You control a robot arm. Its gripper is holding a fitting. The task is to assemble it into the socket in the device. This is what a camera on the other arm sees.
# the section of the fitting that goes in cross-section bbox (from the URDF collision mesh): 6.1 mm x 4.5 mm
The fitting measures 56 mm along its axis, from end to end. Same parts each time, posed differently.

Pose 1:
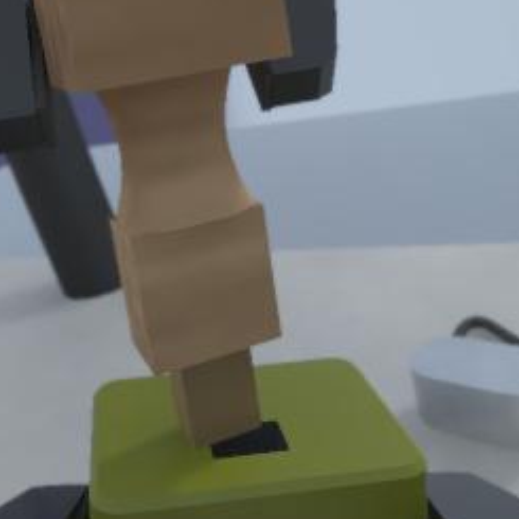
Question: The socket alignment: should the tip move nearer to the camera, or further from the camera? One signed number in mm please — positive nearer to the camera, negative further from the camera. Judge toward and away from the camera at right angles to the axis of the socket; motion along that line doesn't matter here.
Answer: 1.3
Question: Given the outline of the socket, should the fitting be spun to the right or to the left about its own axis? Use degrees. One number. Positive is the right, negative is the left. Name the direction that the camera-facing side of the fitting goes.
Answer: -12.4
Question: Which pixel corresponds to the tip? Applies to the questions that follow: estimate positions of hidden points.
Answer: (219, 426)

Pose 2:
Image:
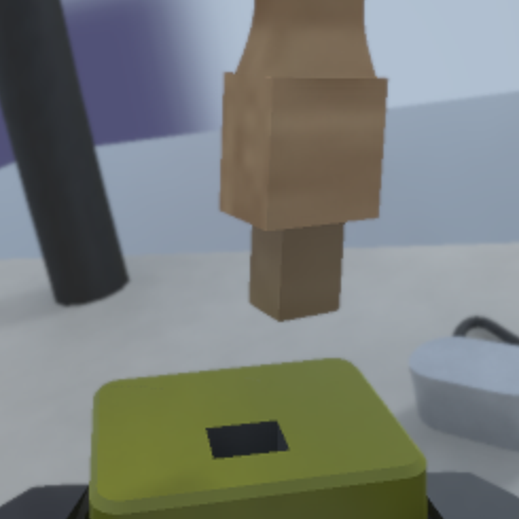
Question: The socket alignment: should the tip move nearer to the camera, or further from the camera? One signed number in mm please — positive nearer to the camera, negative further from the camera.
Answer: 1.7
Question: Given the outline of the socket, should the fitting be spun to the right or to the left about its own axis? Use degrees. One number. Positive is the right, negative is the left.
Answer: -20.8
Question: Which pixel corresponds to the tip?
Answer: (293, 308)

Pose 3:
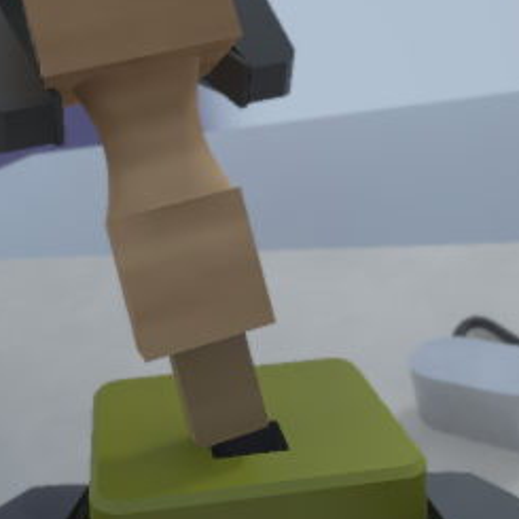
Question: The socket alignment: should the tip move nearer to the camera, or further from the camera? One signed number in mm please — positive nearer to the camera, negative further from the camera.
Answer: -0.7
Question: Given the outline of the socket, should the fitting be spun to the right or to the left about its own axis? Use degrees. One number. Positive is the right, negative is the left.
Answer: -5.8
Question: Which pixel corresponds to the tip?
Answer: (228, 430)

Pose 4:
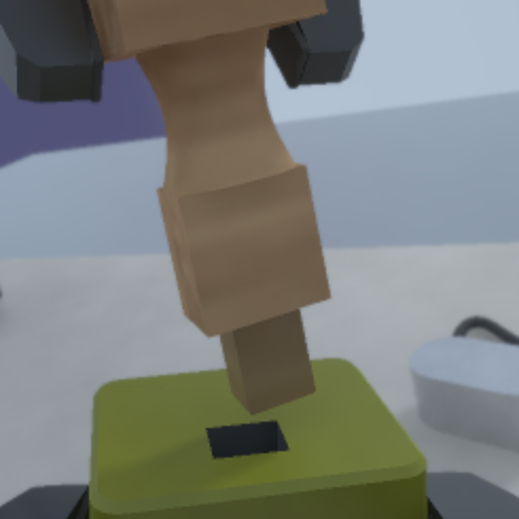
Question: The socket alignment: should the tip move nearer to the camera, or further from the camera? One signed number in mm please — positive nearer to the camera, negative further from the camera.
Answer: 2.0
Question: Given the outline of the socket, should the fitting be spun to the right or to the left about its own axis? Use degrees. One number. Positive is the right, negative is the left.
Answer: -10.5
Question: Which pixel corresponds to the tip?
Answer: (273, 394)
